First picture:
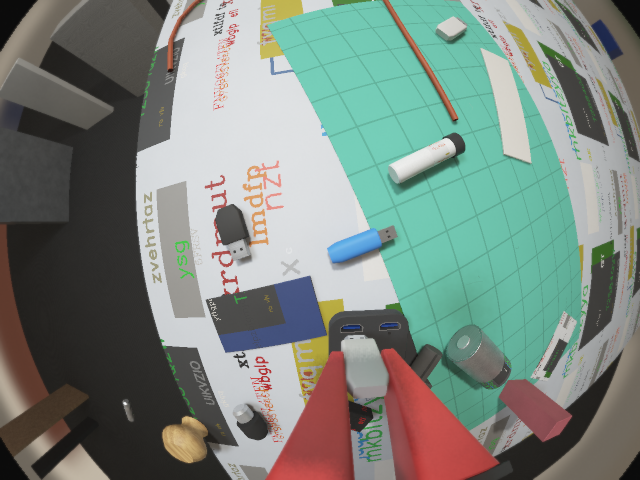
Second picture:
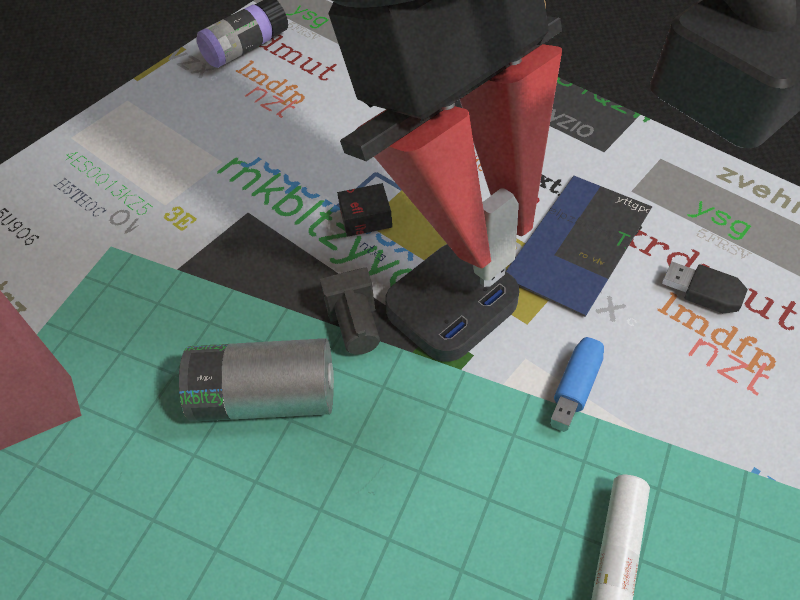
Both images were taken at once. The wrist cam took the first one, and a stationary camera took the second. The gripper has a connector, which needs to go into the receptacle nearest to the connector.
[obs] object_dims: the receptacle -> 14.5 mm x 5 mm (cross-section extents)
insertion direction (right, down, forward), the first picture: [0.00, -0.06, 1.00]
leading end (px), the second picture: [494, 277]
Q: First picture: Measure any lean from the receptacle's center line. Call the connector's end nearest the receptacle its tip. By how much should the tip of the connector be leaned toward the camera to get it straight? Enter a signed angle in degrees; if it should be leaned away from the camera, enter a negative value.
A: -3°
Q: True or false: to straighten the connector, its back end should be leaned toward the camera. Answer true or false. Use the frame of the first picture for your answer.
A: true
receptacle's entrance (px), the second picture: [493, 295]
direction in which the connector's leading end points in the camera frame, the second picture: [0.08, 0.60, 0.79]
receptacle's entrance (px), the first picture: [351, 328]
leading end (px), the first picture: [355, 338]
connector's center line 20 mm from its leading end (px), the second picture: [494, 249]
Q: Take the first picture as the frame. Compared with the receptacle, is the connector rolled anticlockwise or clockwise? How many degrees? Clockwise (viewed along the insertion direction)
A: 1° clockwise
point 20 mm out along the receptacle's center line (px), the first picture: [355, 342]
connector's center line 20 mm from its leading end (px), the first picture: [360, 355]
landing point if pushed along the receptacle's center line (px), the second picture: [492, 296]
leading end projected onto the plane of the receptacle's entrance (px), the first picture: [352, 328]
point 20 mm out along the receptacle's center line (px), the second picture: [495, 270]
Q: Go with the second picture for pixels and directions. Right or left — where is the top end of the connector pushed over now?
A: It is pushed over to the left.
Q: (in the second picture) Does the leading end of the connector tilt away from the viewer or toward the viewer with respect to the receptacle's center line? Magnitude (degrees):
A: 2° toward
